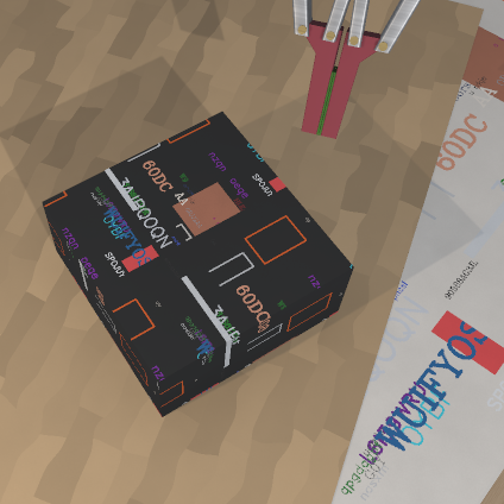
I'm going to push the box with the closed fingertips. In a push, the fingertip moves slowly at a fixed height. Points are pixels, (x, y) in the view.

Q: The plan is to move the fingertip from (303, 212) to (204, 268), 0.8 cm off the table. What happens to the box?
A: It slides along with almost no turn.
